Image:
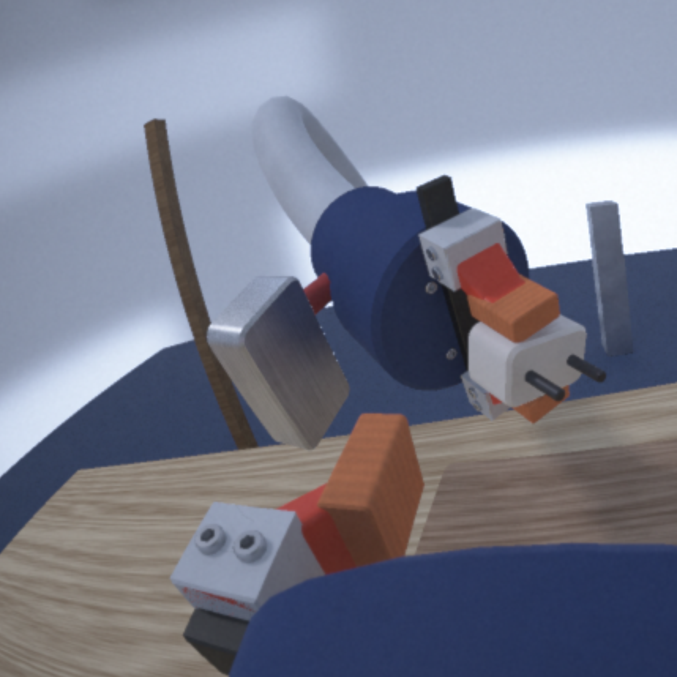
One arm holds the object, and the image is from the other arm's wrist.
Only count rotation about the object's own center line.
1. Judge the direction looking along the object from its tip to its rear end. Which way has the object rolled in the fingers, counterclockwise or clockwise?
Clockwise
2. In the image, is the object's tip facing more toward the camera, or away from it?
Toward
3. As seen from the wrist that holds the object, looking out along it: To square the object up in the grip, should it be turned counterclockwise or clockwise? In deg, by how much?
Clockwise, 17°
